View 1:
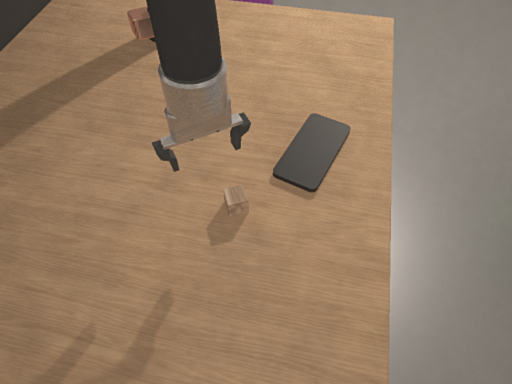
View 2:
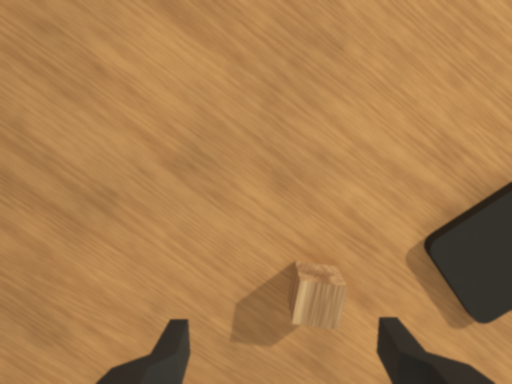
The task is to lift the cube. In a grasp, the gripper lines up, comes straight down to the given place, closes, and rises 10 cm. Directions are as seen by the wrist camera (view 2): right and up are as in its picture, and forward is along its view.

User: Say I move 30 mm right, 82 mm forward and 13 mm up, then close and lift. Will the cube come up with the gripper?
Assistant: No.
